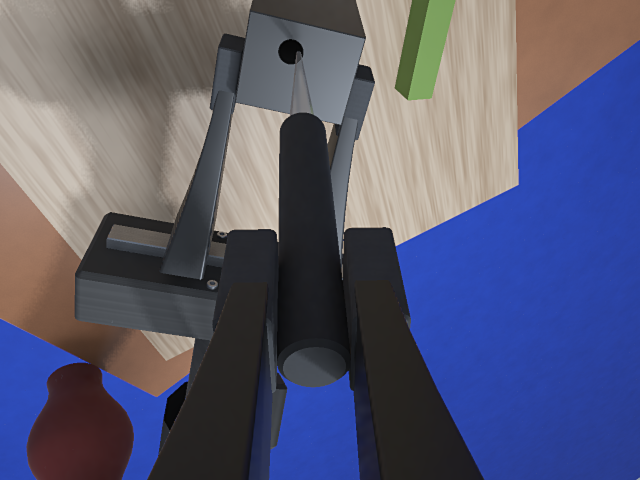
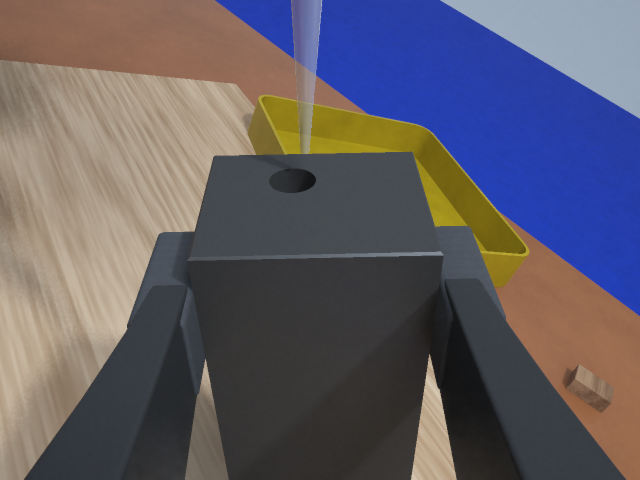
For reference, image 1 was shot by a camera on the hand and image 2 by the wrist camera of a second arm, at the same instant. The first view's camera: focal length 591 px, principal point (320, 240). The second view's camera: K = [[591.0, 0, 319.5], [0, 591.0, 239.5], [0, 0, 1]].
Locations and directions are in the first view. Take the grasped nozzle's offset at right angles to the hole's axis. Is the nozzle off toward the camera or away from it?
toward

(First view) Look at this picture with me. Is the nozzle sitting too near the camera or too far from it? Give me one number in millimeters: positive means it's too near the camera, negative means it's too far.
+1.3 mm

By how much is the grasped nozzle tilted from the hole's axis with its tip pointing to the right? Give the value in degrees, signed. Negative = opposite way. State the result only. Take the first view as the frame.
-2

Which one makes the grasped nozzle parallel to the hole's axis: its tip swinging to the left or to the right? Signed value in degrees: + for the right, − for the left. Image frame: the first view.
2

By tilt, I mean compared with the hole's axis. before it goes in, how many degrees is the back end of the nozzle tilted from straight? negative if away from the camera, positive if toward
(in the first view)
-3°

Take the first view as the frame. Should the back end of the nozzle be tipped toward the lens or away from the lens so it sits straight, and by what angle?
Toward the lens, 3°
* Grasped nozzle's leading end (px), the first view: (298, 53)
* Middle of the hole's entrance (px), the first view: (290, 52)
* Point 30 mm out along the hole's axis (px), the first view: (289, 84)
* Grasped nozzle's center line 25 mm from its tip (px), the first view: (300, 85)
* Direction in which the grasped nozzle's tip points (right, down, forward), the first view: [-0.05, -0.63, 0.77]
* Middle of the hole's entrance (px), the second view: (292, 180)
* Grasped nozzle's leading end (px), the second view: (304, 151)
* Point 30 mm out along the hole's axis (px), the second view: (284, 17)
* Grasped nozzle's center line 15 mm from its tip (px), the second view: (305, 75)
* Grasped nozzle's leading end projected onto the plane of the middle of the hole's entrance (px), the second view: (305, 175)
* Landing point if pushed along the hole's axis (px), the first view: (298, 48)

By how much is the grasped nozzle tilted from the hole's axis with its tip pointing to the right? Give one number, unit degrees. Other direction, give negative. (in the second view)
-2

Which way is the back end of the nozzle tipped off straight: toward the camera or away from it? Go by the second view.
The back end is tipped toward the camera.

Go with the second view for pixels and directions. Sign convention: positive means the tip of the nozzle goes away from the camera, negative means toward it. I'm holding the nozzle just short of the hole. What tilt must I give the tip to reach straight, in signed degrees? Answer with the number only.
-3

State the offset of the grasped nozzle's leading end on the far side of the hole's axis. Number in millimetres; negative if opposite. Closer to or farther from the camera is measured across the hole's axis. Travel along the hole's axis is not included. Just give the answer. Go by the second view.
1.6

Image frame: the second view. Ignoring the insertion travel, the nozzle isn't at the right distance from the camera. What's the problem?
It's too far from the camera.
